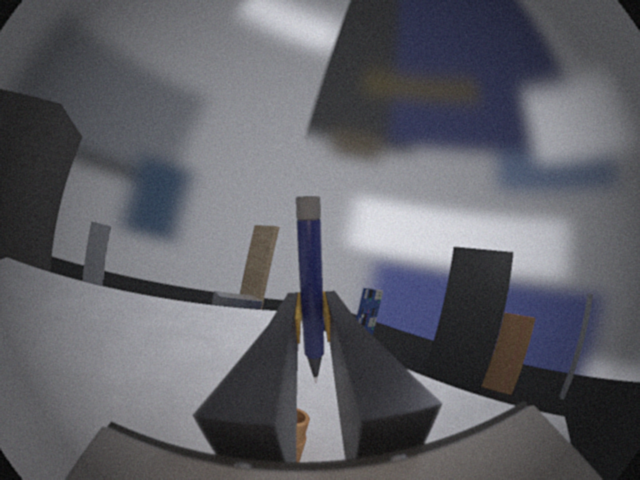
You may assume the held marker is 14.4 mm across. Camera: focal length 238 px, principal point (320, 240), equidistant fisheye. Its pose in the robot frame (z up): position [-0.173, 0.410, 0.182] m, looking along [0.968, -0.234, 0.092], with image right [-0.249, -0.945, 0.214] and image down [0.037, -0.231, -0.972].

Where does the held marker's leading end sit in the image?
(315, 382)
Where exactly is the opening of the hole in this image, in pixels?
(293, 416)
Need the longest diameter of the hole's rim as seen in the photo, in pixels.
25 px
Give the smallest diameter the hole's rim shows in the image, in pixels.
14 px
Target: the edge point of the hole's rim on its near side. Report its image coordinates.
(291, 422)
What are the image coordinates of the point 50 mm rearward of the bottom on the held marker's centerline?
(313, 329)
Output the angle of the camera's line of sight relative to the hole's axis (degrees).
52 degrees
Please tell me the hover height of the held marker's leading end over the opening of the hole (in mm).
38 mm
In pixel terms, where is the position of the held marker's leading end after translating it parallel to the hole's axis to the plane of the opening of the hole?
(306, 419)
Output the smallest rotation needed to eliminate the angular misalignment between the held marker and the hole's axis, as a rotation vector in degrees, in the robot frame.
[17, 12, 0]
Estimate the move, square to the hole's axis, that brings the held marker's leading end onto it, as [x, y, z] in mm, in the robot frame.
[3.8, 9.8, 0.0]
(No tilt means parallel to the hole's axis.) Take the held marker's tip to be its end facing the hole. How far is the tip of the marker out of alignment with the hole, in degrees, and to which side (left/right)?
12 degrees, right
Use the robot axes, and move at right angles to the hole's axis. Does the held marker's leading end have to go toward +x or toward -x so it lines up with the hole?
+x
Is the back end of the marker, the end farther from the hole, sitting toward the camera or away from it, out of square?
Toward the camera
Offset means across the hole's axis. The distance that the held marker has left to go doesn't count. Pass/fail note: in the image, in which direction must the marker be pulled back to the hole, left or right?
Left
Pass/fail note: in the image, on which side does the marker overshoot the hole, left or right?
Right
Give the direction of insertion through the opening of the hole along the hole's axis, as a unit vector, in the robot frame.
[0.00, 0.00, -1.00]
